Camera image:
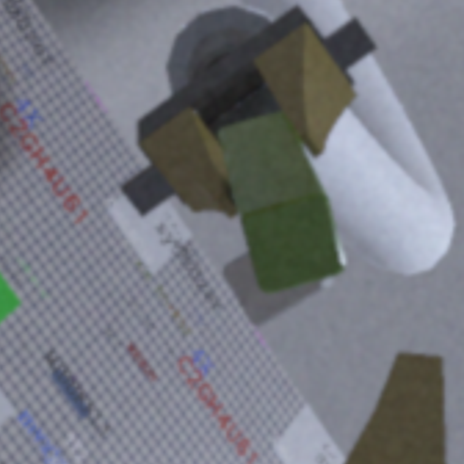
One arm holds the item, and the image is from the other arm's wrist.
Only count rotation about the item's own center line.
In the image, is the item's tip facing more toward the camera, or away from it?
toward

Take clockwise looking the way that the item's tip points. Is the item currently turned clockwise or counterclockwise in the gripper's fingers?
counterclockwise

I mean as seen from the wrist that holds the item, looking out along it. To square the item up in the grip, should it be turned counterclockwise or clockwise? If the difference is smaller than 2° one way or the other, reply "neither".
clockwise

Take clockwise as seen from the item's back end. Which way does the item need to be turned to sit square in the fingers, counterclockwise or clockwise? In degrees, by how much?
clockwise, 21.0°
